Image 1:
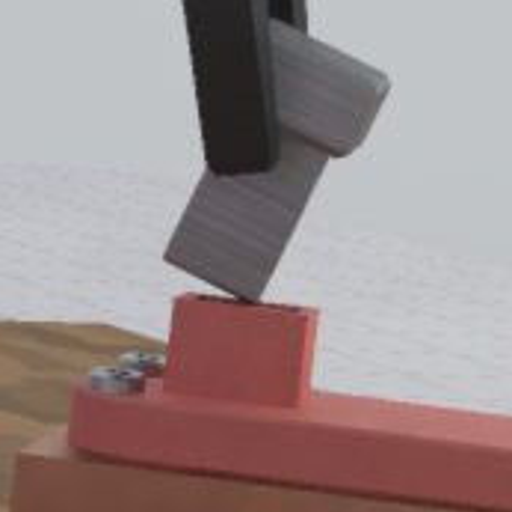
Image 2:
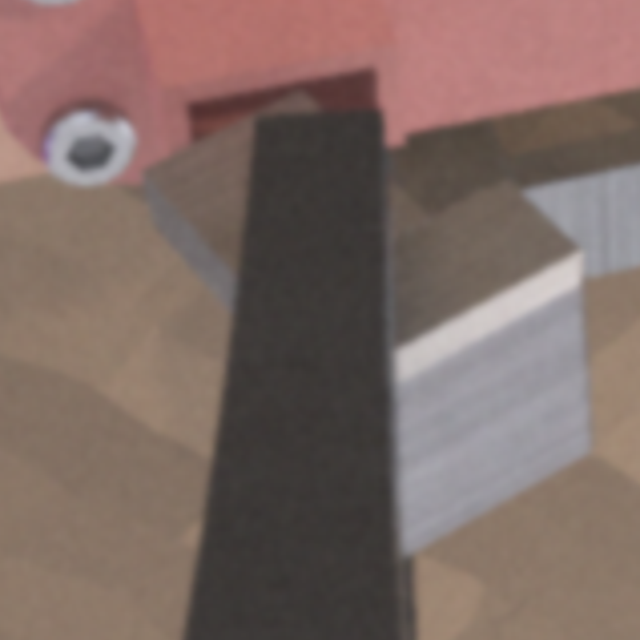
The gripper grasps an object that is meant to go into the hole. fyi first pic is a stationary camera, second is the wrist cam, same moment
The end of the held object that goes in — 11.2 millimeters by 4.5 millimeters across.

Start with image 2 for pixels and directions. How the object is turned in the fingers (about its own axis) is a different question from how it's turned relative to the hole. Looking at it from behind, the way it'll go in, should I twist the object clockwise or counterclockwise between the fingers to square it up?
clockwise
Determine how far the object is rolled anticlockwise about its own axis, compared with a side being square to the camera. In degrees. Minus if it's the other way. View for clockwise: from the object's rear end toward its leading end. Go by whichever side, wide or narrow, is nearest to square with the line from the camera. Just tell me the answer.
-24
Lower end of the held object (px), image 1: (210, 280)
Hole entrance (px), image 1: (247, 303)
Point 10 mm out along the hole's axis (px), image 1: (258, 211)
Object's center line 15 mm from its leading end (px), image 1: (271, 156)
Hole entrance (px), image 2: (285, 117)
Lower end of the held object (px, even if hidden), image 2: (223, 153)
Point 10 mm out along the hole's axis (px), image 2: (319, 222)
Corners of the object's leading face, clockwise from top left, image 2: (144, 168), (291, 94), (298, 138), (154, 211)
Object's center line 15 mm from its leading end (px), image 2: (355, 293)
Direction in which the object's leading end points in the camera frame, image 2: [-0.53, -0.58, 0.62]
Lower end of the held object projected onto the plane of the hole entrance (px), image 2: (217, 133)
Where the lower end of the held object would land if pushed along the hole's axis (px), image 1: (208, 298)
